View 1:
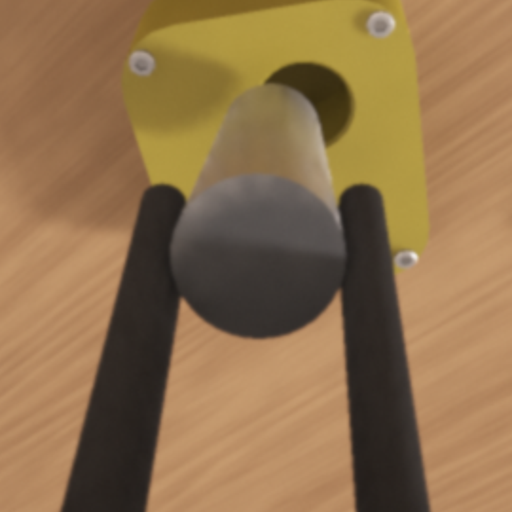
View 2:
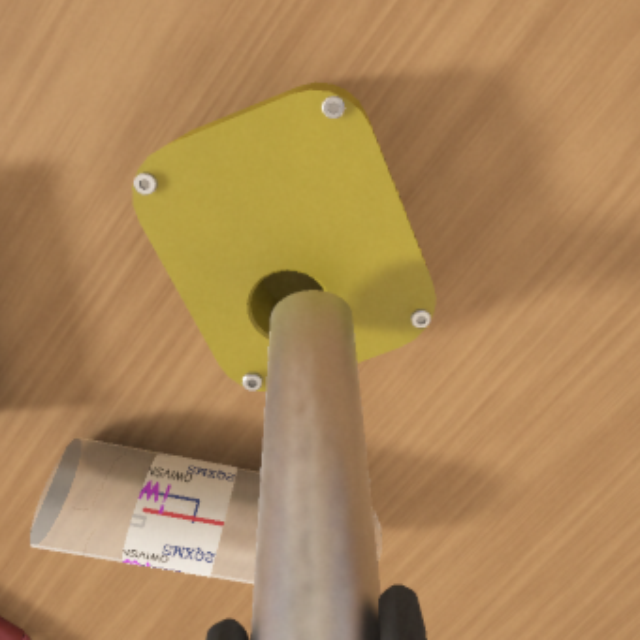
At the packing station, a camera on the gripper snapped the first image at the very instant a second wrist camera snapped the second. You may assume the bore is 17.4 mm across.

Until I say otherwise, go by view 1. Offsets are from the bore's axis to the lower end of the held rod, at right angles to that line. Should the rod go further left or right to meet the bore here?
right

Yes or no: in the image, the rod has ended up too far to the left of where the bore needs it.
Yes

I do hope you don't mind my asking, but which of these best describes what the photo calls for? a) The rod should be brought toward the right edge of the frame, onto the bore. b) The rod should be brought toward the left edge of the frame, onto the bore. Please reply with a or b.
a

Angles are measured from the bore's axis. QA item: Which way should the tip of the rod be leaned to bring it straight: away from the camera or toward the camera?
The tip should be leaned 19° toward the camera.

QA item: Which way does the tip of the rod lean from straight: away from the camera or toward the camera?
The tip leans 19° away from the camera.

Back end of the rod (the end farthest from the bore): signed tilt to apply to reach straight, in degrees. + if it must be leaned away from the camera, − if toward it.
19°
